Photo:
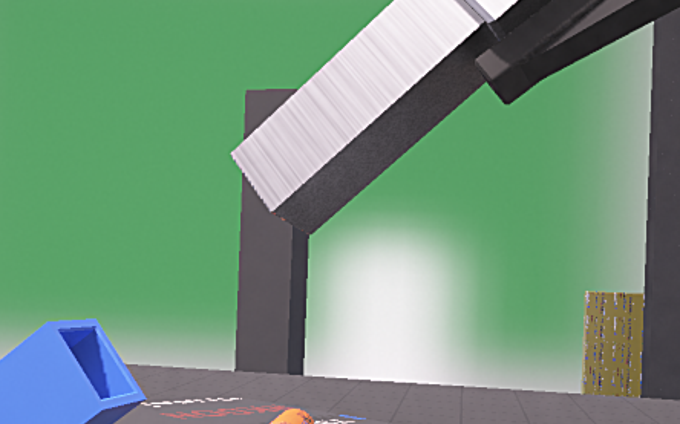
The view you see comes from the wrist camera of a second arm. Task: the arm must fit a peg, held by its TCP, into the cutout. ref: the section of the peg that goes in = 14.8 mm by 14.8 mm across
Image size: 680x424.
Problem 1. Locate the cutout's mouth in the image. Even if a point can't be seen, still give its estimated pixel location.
[98, 361]

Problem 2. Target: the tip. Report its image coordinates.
[270, 195]

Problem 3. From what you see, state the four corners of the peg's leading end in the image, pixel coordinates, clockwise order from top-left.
[229, 154], [269, 180], [309, 236], [270, 212]

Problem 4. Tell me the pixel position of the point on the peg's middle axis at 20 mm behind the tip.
[355, 118]

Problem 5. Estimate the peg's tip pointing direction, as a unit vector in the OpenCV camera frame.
[-0.71, 0.64, 0.29]

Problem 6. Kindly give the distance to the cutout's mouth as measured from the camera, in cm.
19.3 cm

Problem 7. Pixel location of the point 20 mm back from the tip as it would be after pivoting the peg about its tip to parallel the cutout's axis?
[360, 124]

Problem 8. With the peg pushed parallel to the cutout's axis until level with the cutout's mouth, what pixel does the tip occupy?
[85, 341]

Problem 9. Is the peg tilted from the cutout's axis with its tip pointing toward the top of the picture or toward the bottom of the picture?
down

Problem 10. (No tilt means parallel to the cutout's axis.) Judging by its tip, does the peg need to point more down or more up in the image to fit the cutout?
up

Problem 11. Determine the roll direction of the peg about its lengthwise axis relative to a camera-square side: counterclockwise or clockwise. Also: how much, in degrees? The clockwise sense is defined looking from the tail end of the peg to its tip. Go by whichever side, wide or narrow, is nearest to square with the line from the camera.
33° clockwise

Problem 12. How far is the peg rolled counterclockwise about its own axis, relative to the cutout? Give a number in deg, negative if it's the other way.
-18

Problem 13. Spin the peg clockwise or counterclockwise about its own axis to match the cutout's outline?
counterclockwise
